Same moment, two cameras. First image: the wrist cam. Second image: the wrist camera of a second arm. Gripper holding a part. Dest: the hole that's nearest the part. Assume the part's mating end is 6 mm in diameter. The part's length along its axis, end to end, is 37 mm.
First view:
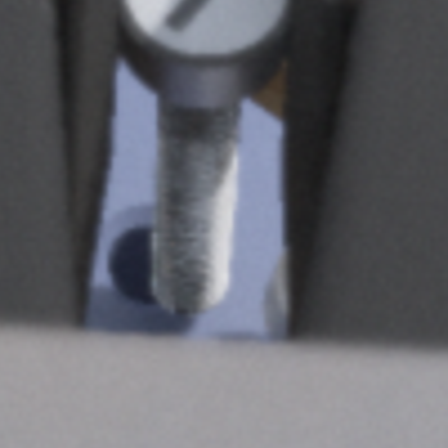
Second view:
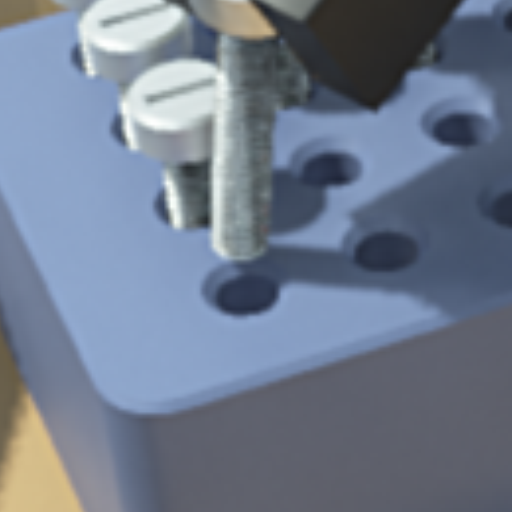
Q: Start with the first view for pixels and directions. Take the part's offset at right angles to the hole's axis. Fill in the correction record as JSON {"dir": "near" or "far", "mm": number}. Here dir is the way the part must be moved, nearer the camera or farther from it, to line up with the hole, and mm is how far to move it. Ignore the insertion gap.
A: {"dir": "far", "mm": 2.2}

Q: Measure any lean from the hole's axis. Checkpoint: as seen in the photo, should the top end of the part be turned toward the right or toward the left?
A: right

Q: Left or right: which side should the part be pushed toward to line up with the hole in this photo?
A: left

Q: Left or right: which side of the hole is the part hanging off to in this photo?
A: right

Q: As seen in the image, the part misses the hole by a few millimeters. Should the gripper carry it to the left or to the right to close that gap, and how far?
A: To the left, 3.6 mm
